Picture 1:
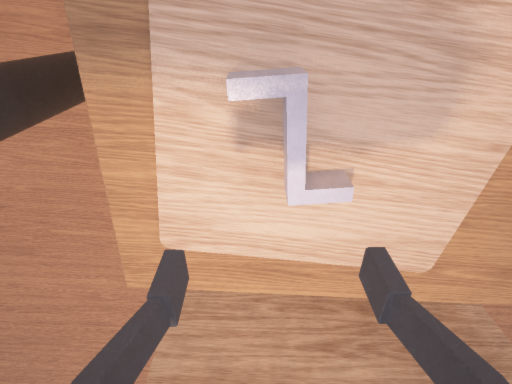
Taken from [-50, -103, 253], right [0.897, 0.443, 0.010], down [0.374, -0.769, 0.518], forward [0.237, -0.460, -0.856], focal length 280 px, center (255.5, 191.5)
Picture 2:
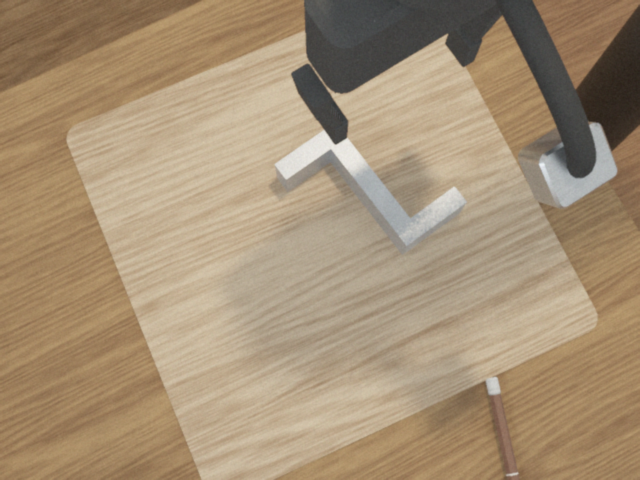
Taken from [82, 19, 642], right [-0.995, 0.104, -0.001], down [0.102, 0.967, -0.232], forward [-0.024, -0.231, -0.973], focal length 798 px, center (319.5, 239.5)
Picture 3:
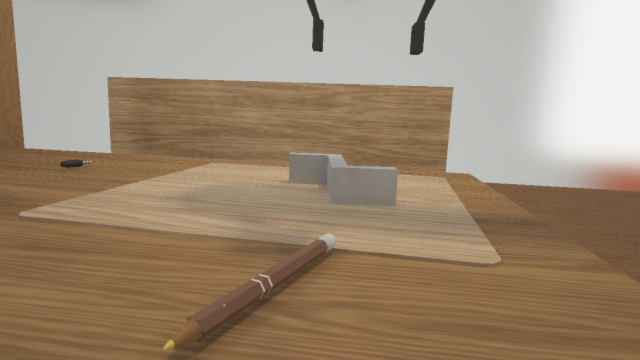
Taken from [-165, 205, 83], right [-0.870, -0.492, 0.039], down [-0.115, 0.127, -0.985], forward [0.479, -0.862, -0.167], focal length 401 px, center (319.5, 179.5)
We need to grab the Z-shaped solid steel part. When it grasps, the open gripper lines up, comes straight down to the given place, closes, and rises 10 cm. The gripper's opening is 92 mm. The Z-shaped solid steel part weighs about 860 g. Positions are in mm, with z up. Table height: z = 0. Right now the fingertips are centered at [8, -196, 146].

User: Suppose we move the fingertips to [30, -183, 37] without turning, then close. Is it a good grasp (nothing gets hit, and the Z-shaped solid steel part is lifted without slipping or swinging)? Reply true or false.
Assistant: false

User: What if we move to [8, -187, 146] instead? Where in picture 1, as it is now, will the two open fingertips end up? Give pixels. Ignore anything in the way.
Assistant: [192, 253] and [371, 251]

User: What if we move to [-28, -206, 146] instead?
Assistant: [112, 255] and [292, 253]
